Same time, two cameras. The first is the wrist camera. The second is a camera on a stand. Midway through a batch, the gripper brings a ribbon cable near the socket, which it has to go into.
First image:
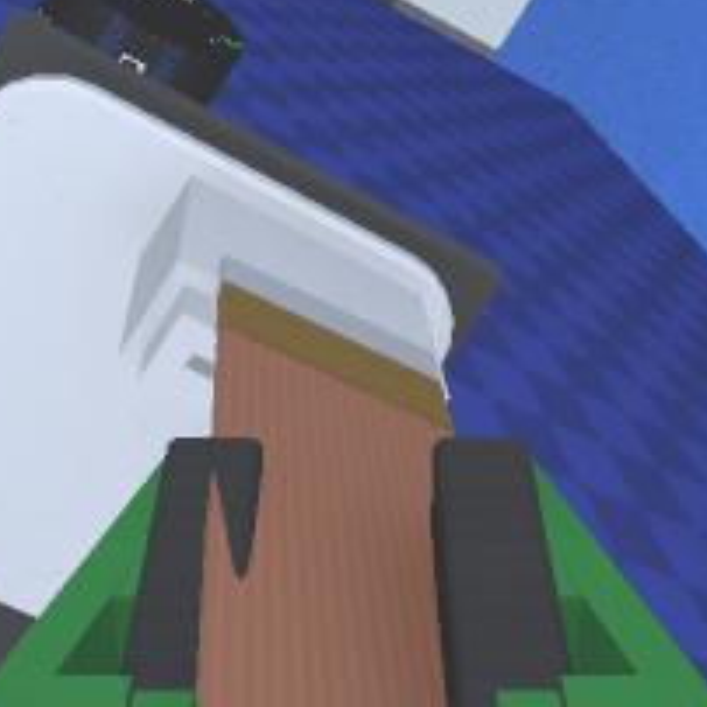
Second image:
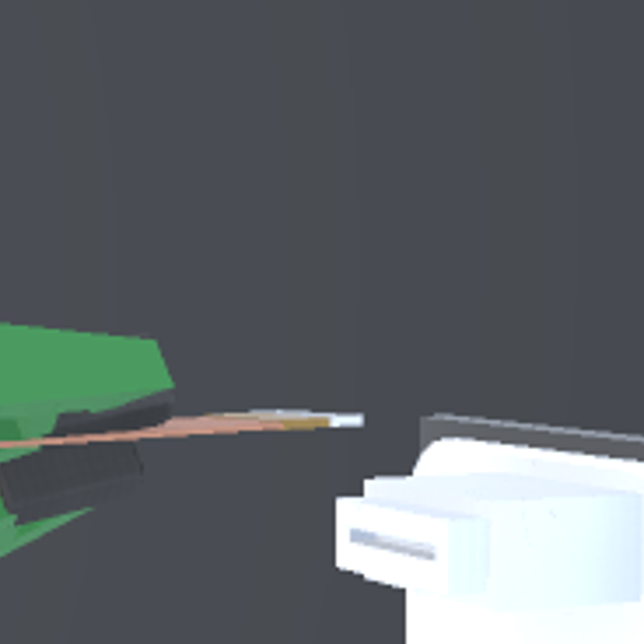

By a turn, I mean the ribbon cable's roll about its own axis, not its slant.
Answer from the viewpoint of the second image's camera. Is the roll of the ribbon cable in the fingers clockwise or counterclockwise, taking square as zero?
Clockwise

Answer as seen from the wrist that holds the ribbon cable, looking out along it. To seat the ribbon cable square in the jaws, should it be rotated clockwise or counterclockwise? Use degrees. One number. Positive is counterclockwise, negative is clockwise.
31

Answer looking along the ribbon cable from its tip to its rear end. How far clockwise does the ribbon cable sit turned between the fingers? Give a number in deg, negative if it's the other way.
-31
